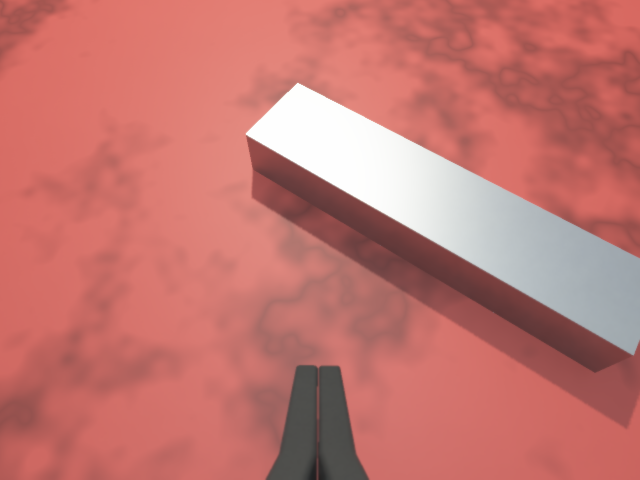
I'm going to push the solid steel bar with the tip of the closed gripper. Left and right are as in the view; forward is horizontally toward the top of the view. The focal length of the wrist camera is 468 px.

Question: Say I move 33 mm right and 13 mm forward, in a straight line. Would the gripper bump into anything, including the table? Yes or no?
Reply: No

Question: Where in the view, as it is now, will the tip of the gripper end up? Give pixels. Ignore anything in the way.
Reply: (439, 332)

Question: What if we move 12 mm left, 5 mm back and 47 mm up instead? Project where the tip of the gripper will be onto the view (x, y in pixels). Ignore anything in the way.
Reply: (248, 351)

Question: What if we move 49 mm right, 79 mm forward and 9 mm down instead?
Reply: (455, 162)
